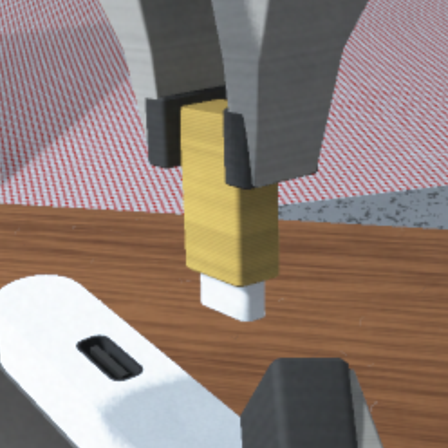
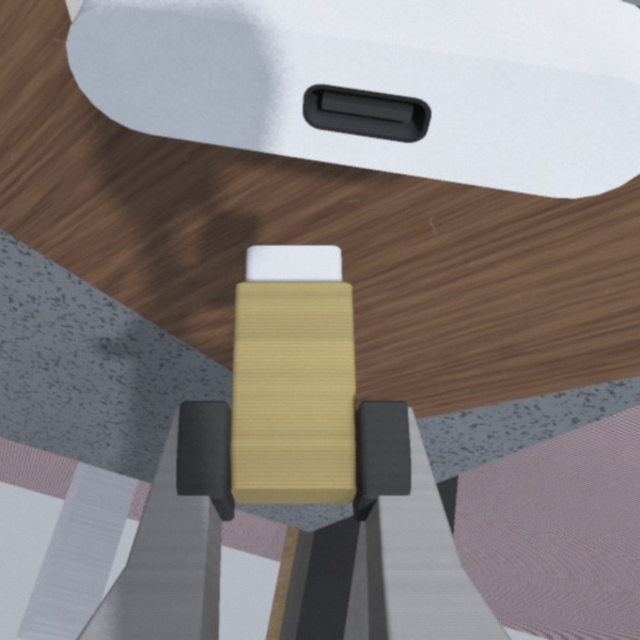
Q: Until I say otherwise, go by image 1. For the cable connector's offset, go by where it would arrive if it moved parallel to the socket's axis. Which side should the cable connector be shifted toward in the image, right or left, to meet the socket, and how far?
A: Left, 26.7 mm
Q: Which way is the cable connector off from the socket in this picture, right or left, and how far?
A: Right, 26.7 mm
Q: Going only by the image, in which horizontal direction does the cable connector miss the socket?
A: Rightward
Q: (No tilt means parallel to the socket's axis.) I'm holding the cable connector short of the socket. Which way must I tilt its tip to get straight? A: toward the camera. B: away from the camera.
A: B
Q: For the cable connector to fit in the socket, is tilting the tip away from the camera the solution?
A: Yes
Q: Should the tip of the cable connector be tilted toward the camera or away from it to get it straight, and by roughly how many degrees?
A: Away from the camera, 12°
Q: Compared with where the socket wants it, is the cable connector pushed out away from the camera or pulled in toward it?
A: Pushed out
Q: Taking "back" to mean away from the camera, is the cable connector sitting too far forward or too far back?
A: too far back
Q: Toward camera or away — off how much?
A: 7.1 mm away from the camera.
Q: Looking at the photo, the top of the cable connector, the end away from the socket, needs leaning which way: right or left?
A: right
